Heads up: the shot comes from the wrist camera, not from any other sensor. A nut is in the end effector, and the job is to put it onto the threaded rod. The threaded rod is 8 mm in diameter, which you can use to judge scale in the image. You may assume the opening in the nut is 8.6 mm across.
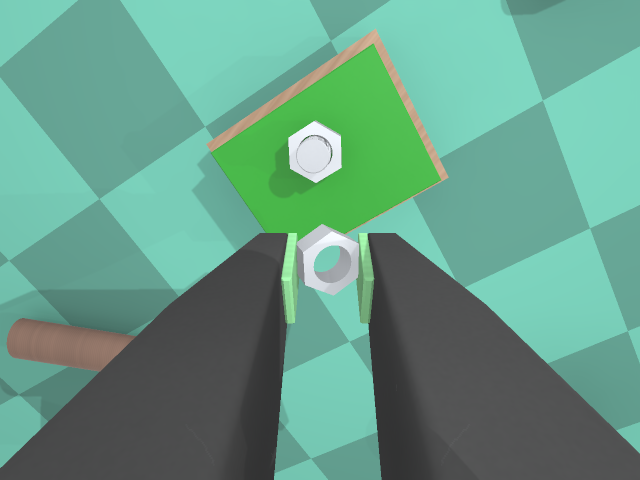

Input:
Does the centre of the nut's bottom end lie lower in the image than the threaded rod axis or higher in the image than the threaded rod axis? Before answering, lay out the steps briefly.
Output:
Leading end at [322, 254], threaded rod at [312, 156]
Gap along the axis ≈ 6.4 mm
Pushed straight on, it lands at [324, 244]
Its miss has a component of 88.2 px toward the bottom of the picture
Scale that way ≈ 4.11 px/mm
Offset = 88.2 / 4.11 = 21.5 mm
Answer: lower
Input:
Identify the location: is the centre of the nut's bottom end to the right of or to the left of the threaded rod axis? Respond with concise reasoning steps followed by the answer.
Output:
Leading end at [322, 254], threaded rod at [312, 156]
Gap along the axis ≈ 6.4 mm
Pushed straight on, it lands at [324, 244]
Its miss has a component of 10.4 px to the right
Scale that way ≈ 4.2 px/mm
Offset = 10.4 / 4.2 = 2.5 mm
Answer: right
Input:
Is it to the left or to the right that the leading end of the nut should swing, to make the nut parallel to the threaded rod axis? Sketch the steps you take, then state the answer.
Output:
Leading end at [322, 254]
10 mm back along its center line: [338, 269]
If it were straight, that would be at [320, 272]
The difference has a component of 17.8 px to the right
At about 4.85 px/mm, that's 17.8 / 4.85 = 3.7 mm
Its rear end leans asin(3.7 / 10) = 22° that way, so its leading end points to the left
Answer: right
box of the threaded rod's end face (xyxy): [296, 139, 329, 173]
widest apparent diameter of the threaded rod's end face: 35 px
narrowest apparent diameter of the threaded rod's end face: 33 px
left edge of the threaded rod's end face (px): [296, 156]
